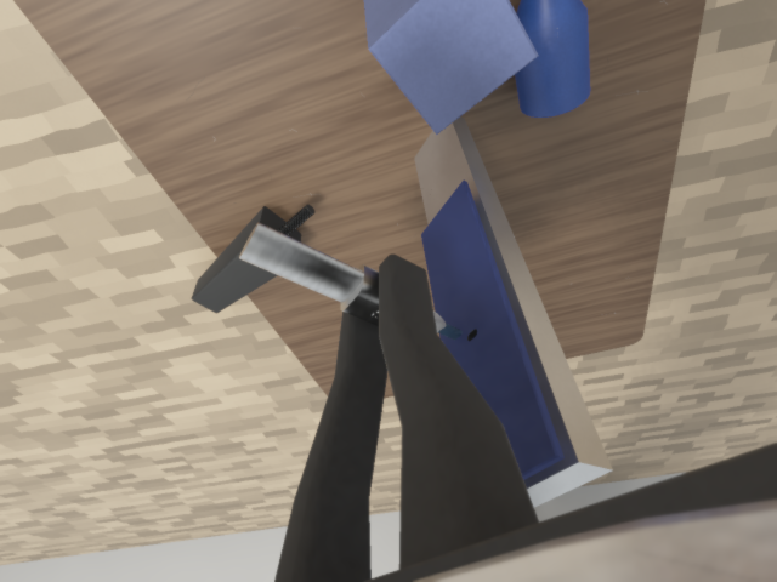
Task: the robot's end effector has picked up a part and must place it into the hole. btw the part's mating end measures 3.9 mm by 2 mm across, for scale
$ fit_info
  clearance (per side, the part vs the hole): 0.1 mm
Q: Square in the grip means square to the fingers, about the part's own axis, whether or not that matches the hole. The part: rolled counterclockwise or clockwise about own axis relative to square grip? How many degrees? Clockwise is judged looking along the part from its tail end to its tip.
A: Unclear from this view: somewhere between 4° clockwise and 30° counterclockwise. A closer look or another angle would help.
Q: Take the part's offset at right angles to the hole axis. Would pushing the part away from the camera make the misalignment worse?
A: Yes
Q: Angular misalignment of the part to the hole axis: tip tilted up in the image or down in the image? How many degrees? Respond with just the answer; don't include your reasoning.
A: down, 4°
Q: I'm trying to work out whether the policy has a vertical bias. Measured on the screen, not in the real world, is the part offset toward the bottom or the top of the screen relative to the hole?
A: Bottom
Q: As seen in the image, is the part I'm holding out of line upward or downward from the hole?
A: downward
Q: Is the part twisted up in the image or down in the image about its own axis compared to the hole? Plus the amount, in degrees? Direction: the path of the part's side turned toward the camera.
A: Can't tell exactly from this view: probably between 19° up and 15° down. I'd look again from closer, or from another side.
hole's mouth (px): (472, 335)
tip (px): (457, 335)
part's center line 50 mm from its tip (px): (297, 262)
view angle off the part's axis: 55°
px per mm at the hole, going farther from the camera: 2.2
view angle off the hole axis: 55°
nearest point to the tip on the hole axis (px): (471, 334)
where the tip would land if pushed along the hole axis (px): (458, 335)
